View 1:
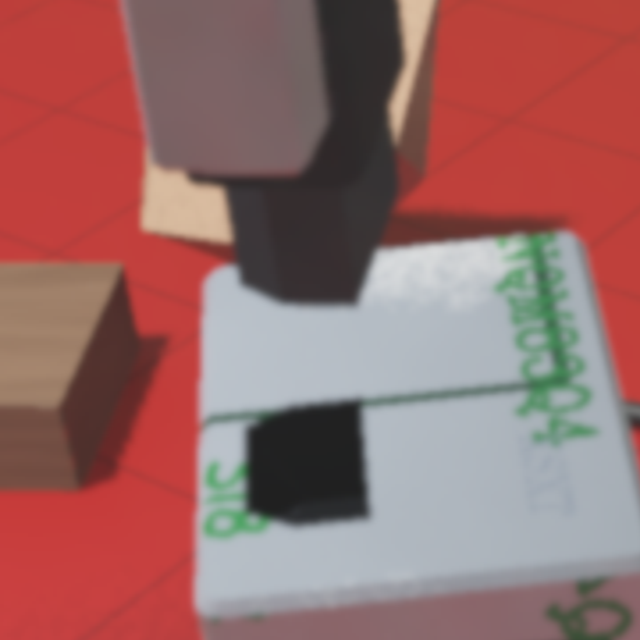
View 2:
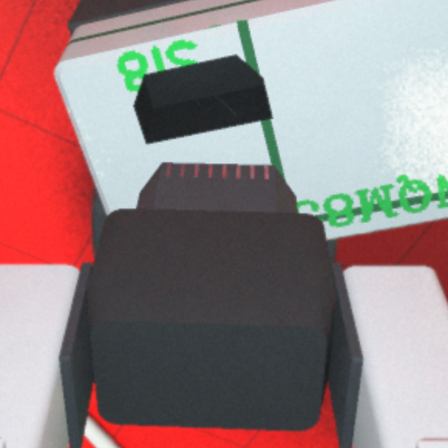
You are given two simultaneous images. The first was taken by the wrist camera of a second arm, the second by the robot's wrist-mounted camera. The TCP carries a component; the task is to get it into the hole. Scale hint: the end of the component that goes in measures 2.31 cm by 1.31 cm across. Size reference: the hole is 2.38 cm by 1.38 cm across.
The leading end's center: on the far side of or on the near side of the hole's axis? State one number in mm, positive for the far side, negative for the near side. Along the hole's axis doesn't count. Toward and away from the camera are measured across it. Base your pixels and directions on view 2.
3.8
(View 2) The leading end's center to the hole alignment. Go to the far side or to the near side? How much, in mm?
Near side, 3.8 mm
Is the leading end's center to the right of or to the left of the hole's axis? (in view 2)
Right
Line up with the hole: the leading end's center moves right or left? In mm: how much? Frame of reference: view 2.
Left, 3.7 mm
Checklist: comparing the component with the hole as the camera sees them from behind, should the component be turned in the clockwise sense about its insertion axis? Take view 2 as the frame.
No
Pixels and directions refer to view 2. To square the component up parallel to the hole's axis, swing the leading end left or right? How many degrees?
Left, 1 degree
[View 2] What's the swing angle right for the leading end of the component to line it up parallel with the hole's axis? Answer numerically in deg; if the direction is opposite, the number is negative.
-1
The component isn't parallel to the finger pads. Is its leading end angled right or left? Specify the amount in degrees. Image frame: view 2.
Right, 2 degrees
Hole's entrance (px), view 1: (305, 462)
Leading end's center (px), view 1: (319, 247)
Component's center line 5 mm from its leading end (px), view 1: (312, 204)
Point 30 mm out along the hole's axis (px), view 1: (268, 222)
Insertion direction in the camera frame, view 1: [0.06, 0.75, 0.66]
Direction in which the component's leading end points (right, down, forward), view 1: [0.07, 0.73, 0.68]
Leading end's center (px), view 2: (217, 200)
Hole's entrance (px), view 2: (199, 98)
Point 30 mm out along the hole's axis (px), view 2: (191, 196)
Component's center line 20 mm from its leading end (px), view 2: (212, 294)
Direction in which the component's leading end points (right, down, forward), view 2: [0.04, -0.44, 0.90]
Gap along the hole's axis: 25.2 mm
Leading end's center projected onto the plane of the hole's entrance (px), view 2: (219, 118)
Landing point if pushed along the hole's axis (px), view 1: (346, 445)
